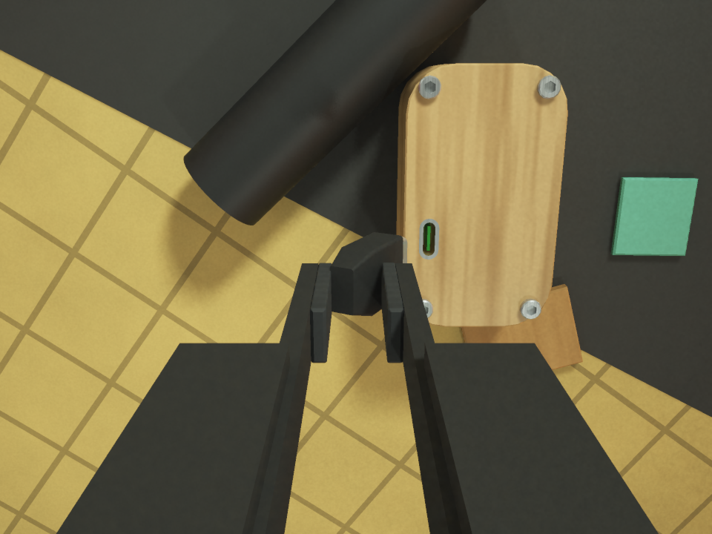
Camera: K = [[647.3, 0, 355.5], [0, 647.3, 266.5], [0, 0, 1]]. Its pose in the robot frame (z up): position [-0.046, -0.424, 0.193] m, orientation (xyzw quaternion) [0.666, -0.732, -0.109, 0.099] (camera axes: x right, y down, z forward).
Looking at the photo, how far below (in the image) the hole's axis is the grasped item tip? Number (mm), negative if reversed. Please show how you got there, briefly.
Leading end at [402, 255], hole at [429, 239]
Gap along the axis ≈ 30.4 mm
Pushed straight in, it lands at [394, 222]
Its miss has a component of 16.3 px up in the image
Scale that way ≈ 3.76 px/mm
Offset = 16.3 / 3.76 = 4.3 mm
Final answer: -4.3

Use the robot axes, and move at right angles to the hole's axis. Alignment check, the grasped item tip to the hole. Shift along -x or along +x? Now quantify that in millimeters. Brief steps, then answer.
Move right ≈ 9.1 mm, along [-0.09, -1.00, 0.00]
Move down in the image ≈ 4.3 mm, along [-1.00, 0.09, 0.00]
x: 9.1 × -0.09 + 4.3 × -1.0 = -5.1 mm
Final answer: 5.1 mm -x

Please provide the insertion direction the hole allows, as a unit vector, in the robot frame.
[0.00, 0.00, -1.00]

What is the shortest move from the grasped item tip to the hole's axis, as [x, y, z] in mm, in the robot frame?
[-5.2, -8.6, 0.0]

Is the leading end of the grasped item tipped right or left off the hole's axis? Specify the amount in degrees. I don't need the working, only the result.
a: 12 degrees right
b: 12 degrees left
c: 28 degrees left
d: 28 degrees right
d

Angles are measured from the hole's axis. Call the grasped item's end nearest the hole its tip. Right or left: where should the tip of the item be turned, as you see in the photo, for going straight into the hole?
left

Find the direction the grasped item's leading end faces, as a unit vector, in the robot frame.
[-0.04, -0.47, -0.88]

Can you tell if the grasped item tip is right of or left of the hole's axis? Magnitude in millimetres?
9.1 mm left

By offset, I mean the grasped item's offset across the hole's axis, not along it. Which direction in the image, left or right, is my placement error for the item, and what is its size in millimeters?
Left, 9.1 mm

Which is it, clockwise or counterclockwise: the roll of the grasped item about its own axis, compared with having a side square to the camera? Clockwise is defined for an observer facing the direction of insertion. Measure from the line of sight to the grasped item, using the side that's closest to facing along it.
Clockwise
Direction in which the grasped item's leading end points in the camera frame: [0.47, -0.26, 0.84]
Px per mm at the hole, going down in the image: 3.7
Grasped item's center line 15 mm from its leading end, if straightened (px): [407, 276]
